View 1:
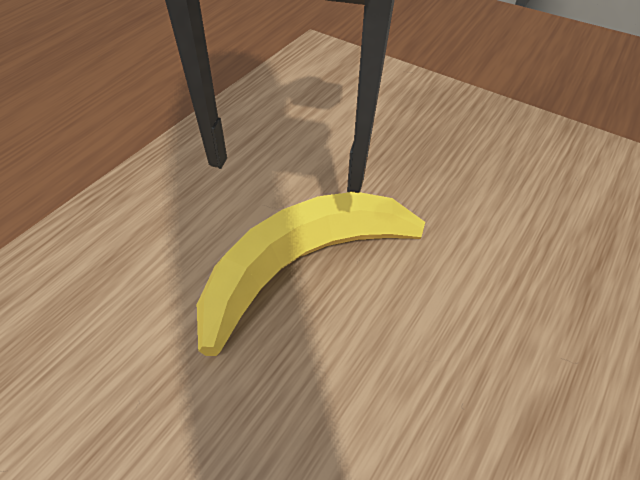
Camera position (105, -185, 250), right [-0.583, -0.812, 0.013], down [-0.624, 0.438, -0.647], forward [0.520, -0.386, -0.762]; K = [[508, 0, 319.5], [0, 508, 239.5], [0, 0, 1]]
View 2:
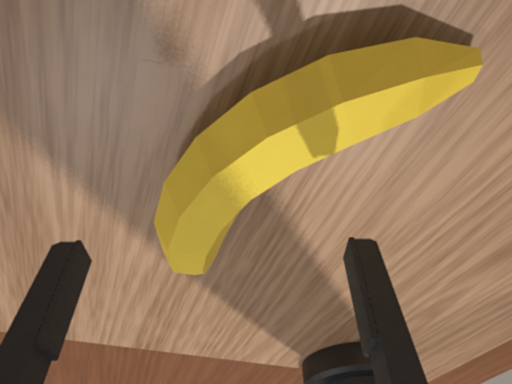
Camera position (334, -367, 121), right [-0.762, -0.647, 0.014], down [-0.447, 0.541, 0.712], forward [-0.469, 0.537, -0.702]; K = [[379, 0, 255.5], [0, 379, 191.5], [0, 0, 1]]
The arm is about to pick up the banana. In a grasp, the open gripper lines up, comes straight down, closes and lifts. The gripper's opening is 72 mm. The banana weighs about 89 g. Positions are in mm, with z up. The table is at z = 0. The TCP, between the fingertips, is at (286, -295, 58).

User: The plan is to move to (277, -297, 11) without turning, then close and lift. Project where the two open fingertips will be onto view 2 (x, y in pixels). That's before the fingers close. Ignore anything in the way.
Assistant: (151, 153) and (343, 151)

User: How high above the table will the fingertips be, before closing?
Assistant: 11 mm

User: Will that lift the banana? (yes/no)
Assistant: yes

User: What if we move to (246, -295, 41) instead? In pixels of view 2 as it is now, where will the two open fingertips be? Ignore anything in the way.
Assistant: (208, 253) and (408, 251)

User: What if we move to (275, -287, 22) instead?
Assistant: (135, 191) and (330, 189)

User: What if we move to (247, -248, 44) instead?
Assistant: (141, 307) and (312, 305)

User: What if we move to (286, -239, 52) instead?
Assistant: (30, 306) and (225, 304)

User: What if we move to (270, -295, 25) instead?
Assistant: (158, 190) and (357, 188)

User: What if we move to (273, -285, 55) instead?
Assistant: (116, 271) and (346, 268)

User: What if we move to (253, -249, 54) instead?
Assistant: (123, 327) and (308, 325)
